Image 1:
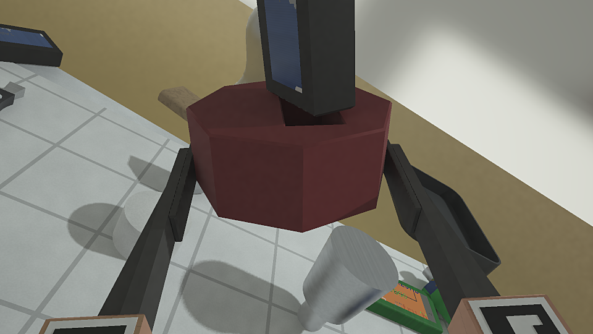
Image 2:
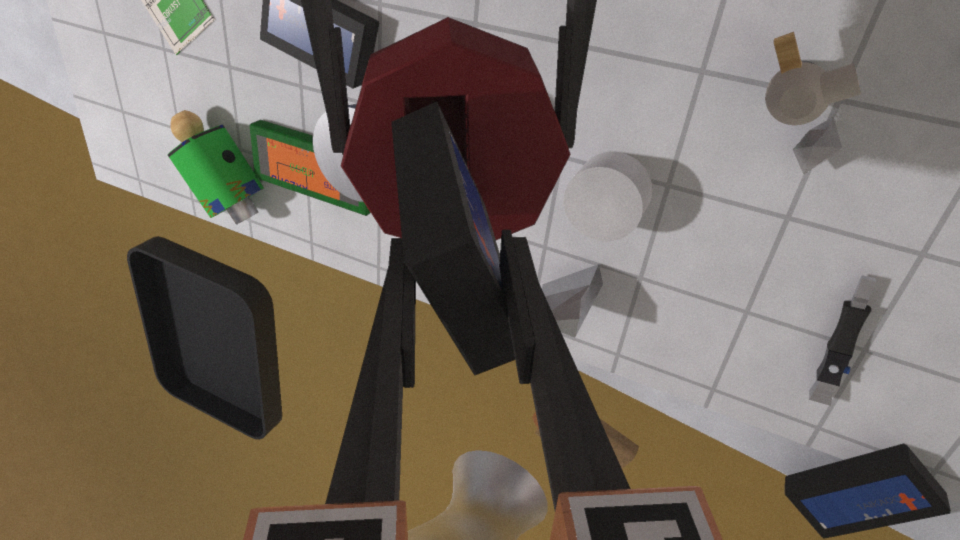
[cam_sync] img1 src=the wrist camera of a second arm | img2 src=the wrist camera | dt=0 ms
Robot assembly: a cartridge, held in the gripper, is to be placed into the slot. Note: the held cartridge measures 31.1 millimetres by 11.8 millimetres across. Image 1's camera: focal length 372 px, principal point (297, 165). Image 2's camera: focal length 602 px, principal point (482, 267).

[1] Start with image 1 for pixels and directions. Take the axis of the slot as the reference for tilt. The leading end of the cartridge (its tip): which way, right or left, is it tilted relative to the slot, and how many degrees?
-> Right, 4°
